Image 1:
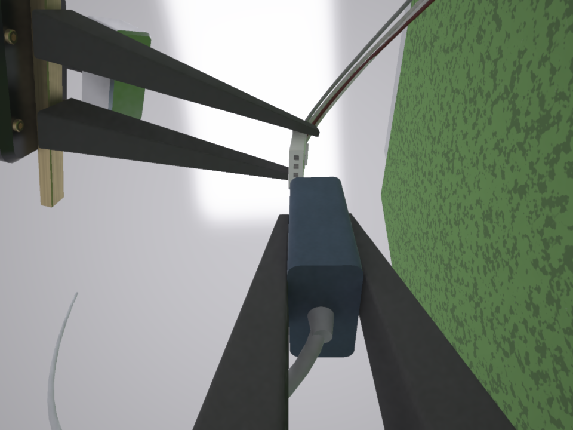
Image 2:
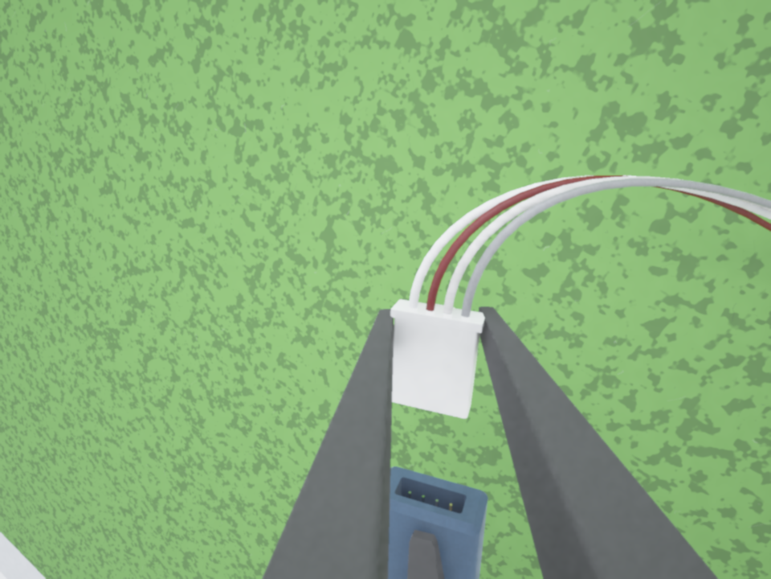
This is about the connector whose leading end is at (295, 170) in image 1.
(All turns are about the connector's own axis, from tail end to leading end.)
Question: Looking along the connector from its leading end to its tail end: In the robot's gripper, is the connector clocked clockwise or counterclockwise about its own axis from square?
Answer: counterclockwise

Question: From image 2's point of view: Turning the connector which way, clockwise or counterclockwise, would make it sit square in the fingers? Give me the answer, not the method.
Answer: counterclockwise

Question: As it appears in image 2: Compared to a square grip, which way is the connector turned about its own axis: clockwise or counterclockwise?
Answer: clockwise

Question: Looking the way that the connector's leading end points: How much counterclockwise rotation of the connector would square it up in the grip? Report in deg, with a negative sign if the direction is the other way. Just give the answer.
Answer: +16
